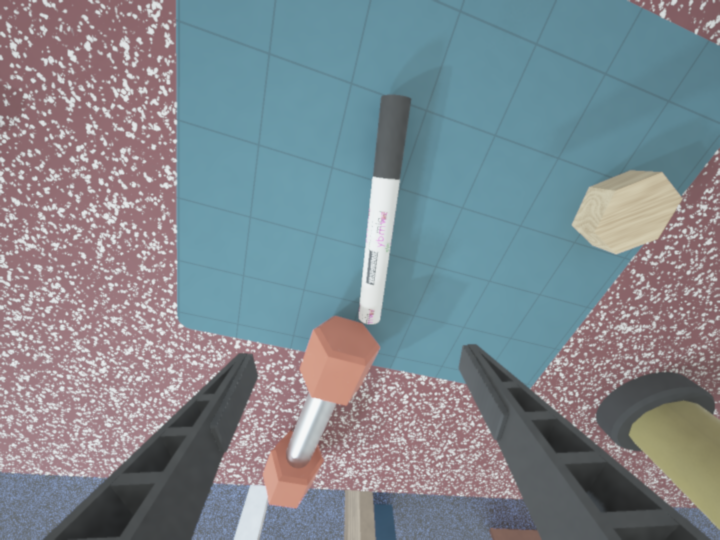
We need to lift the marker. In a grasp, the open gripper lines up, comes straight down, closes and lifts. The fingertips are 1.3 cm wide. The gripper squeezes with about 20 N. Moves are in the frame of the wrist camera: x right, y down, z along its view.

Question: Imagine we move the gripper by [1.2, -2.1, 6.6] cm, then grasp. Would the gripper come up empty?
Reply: Yes.

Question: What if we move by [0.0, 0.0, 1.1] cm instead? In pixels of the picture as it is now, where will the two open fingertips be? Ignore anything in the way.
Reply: [266, 355] and [450, 348]

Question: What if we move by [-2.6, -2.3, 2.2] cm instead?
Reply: [221, 301] and [389, 295]

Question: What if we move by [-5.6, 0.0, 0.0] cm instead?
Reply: [119, 364] and [324, 356]

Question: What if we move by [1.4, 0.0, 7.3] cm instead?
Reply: [318, 325] and [438, 321]
